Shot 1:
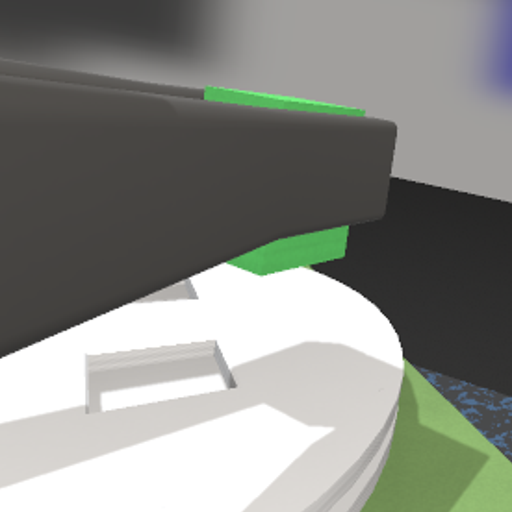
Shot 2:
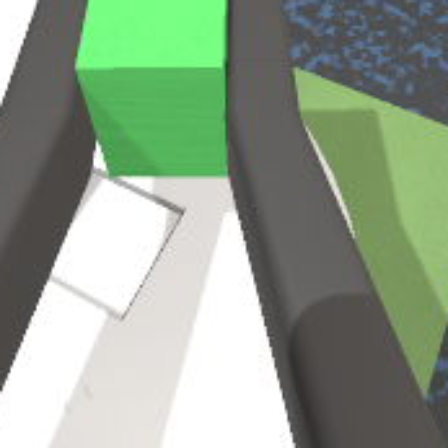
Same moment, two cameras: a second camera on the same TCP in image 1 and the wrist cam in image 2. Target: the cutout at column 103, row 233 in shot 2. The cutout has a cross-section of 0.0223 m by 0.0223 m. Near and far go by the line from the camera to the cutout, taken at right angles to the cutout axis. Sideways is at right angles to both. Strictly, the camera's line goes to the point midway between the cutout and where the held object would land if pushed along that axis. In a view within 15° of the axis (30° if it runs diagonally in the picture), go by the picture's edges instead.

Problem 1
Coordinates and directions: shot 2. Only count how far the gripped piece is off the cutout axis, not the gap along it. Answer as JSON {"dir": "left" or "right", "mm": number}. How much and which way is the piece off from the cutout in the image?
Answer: {"dir": "right", "mm": 16.8}
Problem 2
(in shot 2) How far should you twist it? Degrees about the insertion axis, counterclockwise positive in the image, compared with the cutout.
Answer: -26
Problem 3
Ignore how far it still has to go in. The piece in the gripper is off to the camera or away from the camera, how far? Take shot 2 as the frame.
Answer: Away from the camera, 2.6 mm.
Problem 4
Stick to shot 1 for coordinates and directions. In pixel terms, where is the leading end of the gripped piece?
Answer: [268, 252]
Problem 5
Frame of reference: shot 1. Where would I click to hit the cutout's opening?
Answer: [162, 368]
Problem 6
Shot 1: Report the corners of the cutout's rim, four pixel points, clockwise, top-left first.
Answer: [87, 352], [216, 337], [238, 385], [89, 411]
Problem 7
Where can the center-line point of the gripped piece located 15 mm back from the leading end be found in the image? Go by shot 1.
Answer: [278, 176]
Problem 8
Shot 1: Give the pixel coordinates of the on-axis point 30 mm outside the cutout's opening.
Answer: [180, 218]
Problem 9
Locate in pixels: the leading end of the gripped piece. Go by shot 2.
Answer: [174, 123]
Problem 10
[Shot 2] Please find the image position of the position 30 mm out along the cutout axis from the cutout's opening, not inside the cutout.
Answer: [74, 153]
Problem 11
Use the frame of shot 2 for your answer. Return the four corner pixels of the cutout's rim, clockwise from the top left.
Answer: [88, 161], [183, 207], [121, 317], [19, 261]
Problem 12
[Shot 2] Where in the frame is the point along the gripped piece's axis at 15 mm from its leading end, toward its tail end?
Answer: [165, 72]
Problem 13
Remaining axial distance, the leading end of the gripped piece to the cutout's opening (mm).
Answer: 25.9 mm
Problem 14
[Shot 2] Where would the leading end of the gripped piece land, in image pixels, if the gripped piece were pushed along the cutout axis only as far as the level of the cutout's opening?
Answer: [185, 194]
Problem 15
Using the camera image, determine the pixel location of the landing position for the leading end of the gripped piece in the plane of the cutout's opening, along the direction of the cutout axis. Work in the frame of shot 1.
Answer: [251, 380]
